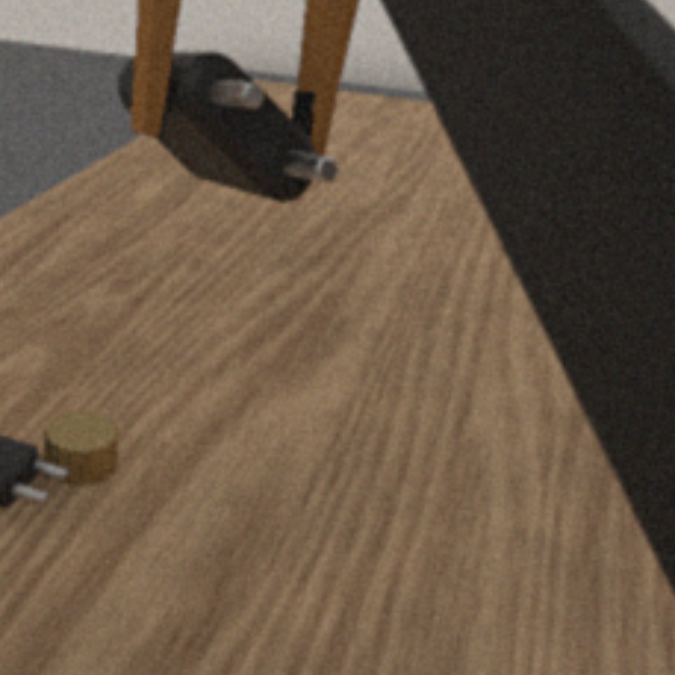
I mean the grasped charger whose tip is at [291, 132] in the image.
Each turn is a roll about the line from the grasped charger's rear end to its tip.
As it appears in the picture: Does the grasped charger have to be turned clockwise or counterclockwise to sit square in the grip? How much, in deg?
Counterclockwise, 31°

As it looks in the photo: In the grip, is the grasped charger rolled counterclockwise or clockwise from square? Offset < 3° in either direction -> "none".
Clockwise

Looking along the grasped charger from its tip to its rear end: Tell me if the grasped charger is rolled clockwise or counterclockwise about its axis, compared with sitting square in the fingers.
Clockwise

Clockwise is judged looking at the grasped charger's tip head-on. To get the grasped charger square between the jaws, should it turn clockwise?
No
